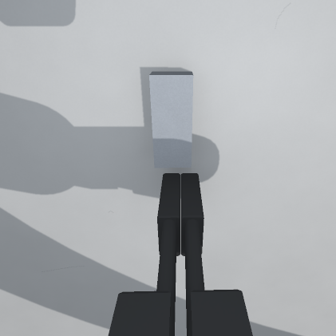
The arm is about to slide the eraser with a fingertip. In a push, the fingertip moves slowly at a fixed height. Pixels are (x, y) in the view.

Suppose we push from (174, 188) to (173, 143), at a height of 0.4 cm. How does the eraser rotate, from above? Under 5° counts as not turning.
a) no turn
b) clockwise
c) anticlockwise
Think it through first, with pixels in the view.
In the view, it goes mostly up.
The center of mass is at (172, 121).
The push's line passes through the center of mass.
Pushing up, through the center of mass, slides it with almost no turn.
Answer: a
